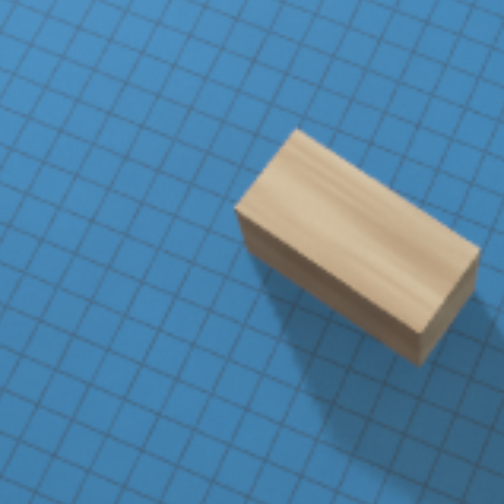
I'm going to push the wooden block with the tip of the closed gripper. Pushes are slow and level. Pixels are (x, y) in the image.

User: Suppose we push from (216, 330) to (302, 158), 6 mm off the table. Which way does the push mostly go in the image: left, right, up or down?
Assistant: up

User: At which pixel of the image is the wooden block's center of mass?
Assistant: (358, 249)

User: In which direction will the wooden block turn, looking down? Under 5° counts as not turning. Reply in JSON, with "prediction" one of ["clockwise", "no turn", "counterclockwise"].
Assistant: {"prediction": "clockwise"}
